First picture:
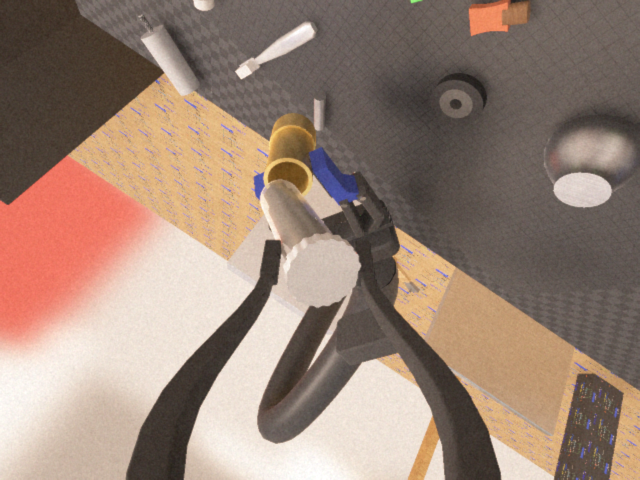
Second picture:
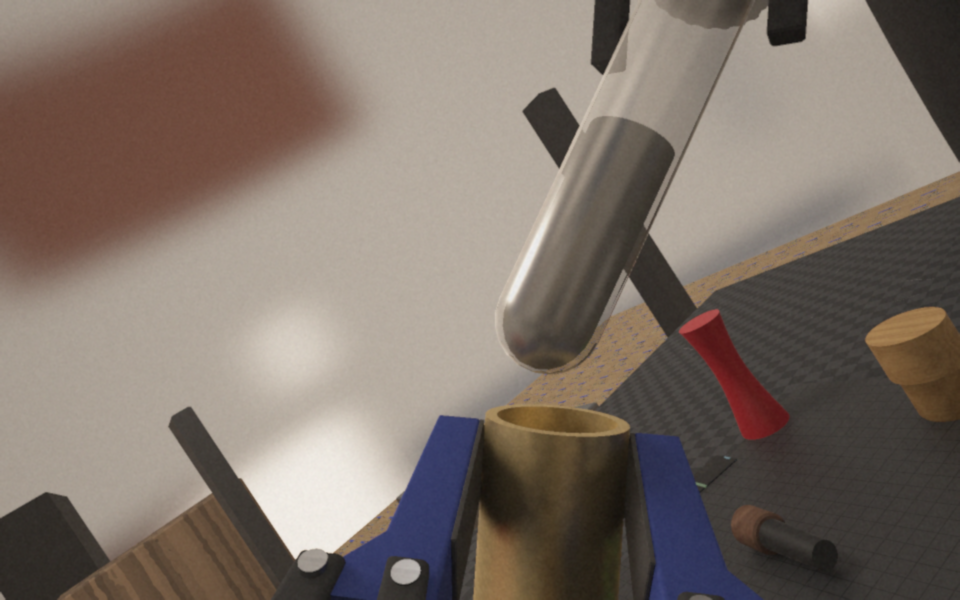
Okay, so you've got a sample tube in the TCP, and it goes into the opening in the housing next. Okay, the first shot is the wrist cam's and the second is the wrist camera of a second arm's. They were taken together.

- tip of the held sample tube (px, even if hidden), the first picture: (277, 193)
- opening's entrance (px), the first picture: (288, 180)
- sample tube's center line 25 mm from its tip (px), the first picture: (284, 206)
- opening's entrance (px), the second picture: (556, 418)
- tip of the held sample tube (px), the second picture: (526, 368)
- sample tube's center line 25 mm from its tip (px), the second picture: (571, 269)
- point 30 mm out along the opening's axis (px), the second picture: (565, 287)
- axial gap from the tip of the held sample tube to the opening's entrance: 11 mm
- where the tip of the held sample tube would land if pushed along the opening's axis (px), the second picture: (523, 415)
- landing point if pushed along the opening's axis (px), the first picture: (278, 185)

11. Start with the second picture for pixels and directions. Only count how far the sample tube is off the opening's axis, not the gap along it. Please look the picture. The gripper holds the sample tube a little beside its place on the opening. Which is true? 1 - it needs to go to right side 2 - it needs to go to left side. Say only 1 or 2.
1

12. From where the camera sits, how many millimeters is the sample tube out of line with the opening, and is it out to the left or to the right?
8 mm, to the left

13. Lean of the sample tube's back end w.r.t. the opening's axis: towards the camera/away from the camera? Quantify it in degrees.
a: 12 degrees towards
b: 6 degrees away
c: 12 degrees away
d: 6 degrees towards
b

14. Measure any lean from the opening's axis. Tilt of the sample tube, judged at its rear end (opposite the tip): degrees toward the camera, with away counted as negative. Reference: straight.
-6°

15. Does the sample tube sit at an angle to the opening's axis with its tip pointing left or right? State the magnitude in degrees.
21 degrees left

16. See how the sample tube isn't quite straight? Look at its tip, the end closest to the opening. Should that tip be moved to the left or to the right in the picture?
Right
